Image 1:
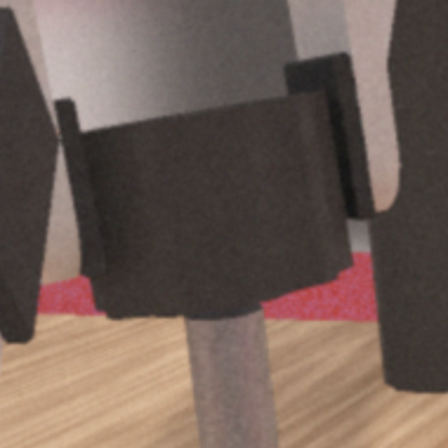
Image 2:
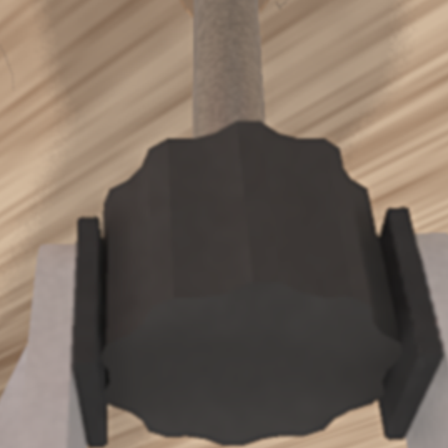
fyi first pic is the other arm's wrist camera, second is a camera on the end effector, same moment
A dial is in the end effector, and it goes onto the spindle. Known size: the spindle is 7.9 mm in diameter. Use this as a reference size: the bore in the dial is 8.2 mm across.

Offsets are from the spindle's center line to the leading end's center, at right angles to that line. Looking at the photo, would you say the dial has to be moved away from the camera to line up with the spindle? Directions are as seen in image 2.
Yes
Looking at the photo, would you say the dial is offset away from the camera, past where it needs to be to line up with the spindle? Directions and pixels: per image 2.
No
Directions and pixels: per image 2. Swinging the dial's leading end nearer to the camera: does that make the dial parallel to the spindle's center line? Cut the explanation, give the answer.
no
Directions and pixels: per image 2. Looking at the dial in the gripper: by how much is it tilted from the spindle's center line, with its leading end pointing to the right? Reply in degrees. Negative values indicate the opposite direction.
-3
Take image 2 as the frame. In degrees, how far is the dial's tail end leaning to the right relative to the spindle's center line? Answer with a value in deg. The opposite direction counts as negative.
3
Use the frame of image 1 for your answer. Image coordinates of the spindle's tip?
(223, 311)
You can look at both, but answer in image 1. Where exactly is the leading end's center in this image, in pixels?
(225, 287)
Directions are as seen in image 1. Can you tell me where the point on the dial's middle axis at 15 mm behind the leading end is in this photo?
(197, 134)
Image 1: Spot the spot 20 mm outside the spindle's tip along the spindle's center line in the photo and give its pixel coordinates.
(198, 108)
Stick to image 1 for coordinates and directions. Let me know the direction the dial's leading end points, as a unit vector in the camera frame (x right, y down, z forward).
[0.17, 0.98, 0.13]
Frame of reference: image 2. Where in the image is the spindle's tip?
(231, 219)
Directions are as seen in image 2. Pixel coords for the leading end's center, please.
(233, 225)
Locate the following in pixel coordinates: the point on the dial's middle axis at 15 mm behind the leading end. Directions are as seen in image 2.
(245, 356)
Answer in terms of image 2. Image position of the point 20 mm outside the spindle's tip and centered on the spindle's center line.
(235, 386)
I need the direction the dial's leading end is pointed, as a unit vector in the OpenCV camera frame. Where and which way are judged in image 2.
[-0.01, -0.84, 0.54]
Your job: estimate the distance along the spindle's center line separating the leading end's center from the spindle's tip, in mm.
3 mm
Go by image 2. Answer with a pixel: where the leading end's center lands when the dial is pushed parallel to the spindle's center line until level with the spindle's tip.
(233, 205)
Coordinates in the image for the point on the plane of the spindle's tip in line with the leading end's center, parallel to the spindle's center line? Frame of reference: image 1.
(228, 314)
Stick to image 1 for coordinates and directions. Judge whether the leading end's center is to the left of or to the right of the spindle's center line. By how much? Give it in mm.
0 mm
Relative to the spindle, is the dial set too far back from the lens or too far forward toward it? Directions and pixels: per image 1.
Too far forward toward the lens, 2 mm.
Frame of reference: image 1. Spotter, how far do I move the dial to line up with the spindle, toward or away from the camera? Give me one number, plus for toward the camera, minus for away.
-2 mm
